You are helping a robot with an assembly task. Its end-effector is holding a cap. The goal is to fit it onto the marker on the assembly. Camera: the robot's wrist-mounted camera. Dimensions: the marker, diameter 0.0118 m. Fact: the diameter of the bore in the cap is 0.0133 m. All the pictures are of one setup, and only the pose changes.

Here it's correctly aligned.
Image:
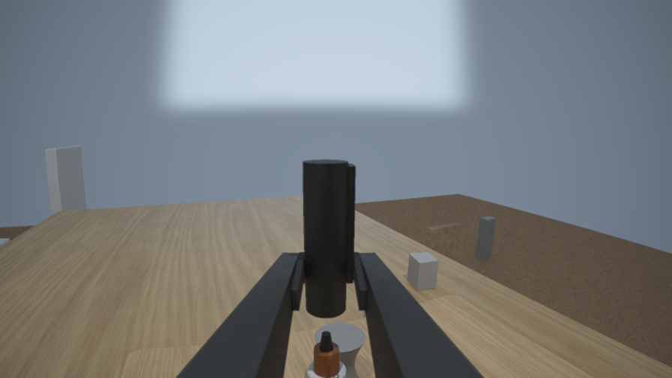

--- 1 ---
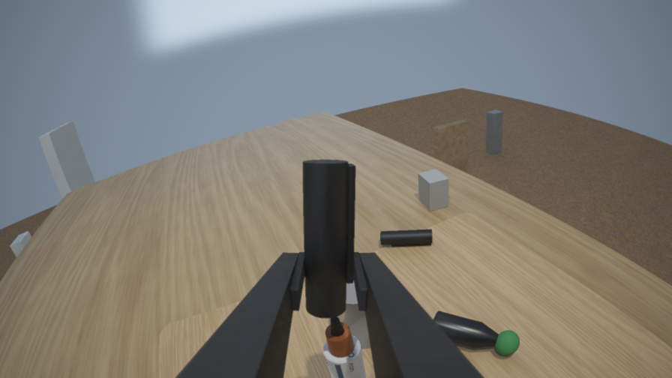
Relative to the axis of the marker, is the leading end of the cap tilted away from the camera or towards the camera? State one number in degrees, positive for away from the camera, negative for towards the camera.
-15.0

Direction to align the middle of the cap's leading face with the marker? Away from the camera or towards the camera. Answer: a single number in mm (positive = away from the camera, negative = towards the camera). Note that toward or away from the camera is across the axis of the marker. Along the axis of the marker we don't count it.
-0.7

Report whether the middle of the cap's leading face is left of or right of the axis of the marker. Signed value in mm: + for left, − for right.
2.2

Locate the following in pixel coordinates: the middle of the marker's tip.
(334, 319)

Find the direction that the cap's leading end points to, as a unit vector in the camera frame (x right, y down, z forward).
[-0.01, 0.98, 0.17]

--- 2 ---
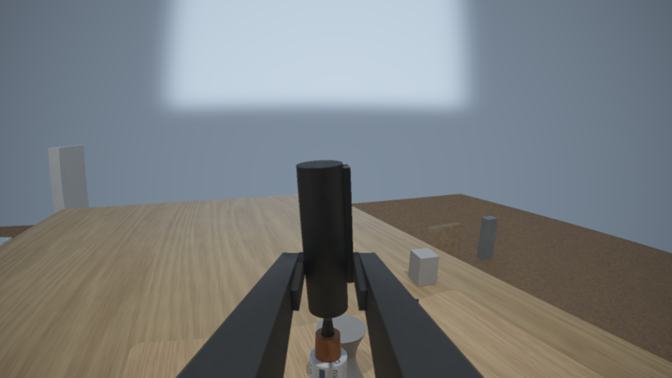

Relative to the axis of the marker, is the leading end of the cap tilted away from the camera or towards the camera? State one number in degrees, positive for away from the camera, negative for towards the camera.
4.0

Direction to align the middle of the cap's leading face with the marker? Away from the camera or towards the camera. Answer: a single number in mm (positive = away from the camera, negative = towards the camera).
4.3

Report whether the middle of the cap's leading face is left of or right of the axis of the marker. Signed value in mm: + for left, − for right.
-0.3

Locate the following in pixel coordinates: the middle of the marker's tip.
(327, 318)

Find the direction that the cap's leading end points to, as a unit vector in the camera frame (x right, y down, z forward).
[0.04, 0.97, 0.24]

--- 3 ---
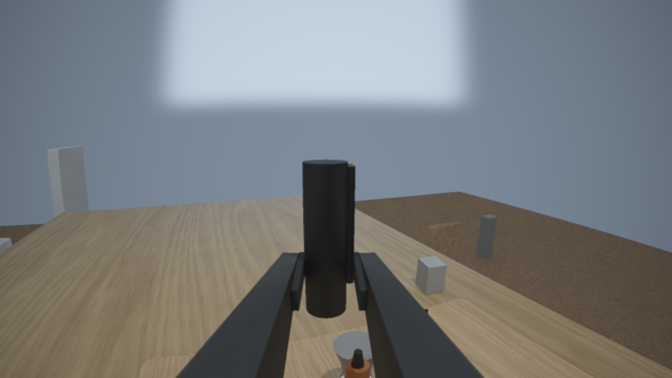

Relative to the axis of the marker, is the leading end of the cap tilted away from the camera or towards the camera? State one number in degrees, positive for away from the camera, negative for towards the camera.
-0.1

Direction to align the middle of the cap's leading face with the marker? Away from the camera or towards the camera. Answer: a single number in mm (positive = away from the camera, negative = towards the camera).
0.9

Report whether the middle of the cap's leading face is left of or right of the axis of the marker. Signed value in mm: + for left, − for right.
13.4

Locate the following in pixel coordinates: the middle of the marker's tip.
(358, 351)

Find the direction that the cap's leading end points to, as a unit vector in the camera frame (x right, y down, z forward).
[0.00, 0.98, 0.18]
